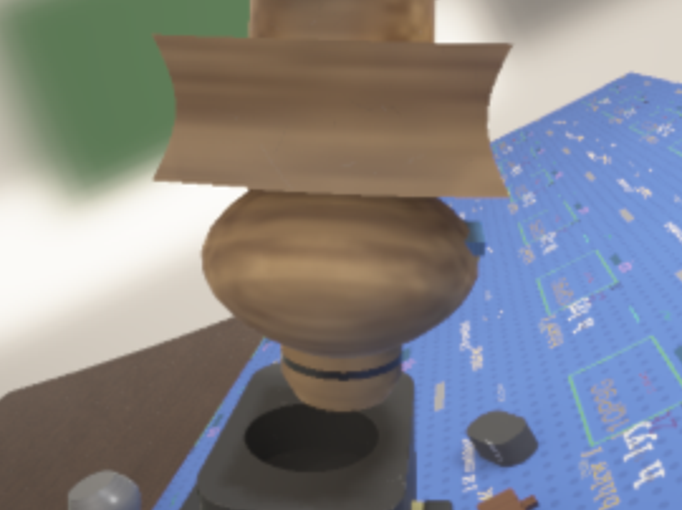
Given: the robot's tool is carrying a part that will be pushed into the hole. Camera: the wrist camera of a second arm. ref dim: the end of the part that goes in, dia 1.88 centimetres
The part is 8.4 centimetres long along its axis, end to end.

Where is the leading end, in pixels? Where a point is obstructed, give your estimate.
[342, 389]
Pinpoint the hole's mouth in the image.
[311, 435]
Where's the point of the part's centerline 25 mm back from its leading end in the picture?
[340, 241]
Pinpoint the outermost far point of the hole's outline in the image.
[310, 403]
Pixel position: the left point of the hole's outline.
[244, 435]
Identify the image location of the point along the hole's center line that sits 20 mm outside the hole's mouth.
[303, 325]
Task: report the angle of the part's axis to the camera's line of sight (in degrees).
63
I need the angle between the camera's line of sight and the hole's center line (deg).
57
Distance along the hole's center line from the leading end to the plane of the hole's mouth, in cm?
0.8 cm
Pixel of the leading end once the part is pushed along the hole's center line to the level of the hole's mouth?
[344, 428]
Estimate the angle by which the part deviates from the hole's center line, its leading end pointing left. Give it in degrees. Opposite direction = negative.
1
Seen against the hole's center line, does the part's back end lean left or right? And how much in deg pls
1 degree right
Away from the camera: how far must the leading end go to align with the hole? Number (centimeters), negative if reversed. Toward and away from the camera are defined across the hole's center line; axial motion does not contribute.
-0.2
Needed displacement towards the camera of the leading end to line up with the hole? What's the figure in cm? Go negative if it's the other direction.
0.2
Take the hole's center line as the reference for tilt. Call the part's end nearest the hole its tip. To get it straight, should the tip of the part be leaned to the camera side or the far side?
Lean it 2° to the far side.
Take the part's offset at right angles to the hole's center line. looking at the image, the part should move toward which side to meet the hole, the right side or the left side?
the left side
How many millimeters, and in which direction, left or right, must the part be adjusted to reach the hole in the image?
5 mm, left
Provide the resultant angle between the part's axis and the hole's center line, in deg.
2
